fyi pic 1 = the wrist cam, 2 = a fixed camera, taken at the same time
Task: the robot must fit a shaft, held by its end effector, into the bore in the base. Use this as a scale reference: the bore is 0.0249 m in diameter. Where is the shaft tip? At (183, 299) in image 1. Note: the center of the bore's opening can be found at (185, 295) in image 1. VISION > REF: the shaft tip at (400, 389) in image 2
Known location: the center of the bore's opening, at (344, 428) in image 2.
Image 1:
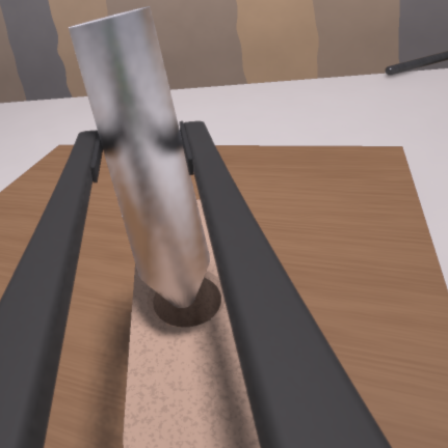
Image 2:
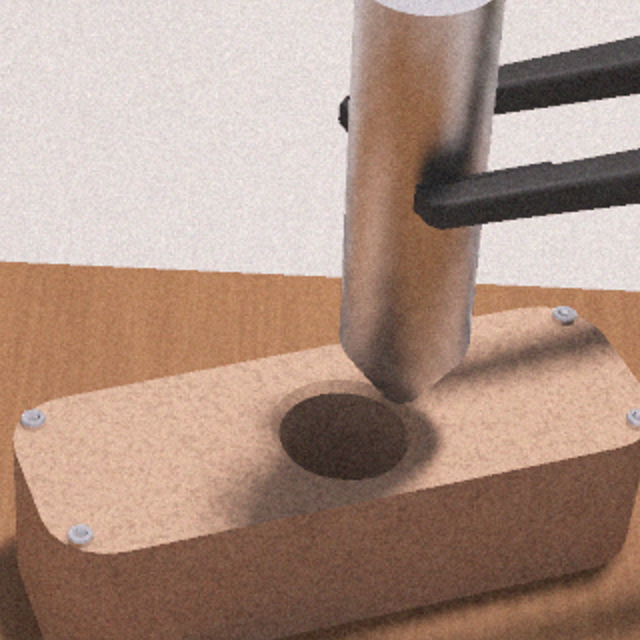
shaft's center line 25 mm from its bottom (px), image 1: (166, 234)
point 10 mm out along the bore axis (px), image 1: (181, 272)
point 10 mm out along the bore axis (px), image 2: (348, 389)
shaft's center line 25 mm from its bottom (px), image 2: (407, 294)
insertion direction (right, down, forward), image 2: [0.01, 0.75, 0.67]
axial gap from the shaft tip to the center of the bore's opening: 7.8 mm
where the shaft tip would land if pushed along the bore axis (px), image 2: (396, 419)
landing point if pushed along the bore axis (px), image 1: (186, 318)
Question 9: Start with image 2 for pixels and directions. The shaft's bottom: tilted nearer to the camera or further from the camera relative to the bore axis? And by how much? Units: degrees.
5.1° further
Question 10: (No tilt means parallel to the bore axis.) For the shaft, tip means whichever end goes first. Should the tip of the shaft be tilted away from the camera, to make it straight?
No
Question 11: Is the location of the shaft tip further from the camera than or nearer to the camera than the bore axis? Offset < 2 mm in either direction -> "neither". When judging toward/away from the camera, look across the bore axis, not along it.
further
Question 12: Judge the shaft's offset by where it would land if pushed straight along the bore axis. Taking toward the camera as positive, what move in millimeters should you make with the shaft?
4.2 mm
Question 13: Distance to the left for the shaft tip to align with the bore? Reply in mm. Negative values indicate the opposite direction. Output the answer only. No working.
+9.6
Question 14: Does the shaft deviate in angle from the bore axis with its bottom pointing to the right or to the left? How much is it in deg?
2.0° right
